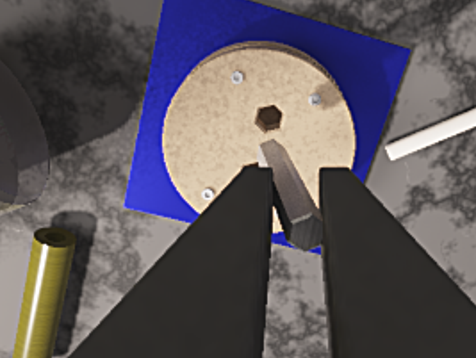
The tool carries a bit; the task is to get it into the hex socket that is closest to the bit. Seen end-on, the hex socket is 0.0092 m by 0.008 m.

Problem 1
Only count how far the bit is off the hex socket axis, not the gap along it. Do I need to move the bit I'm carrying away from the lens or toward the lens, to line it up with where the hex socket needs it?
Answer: I need to move it toward the lens.

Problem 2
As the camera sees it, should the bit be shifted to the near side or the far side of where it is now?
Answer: the near side

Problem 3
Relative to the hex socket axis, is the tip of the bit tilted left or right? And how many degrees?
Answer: 7° left

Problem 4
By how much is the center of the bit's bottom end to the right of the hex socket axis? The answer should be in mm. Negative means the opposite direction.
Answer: 0

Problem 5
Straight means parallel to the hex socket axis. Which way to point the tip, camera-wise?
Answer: Toward the camera.

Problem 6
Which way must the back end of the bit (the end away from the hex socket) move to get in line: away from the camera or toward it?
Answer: Away from the camera
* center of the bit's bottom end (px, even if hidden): (270, 152)
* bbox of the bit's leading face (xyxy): [258, 140, 282, 164]
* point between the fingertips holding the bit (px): (295, 190)
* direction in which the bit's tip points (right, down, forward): [-0.16, -0.36, 0.92]
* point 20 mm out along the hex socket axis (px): (270, 137)
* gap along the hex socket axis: 21 mm
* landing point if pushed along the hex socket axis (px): (270, 131)
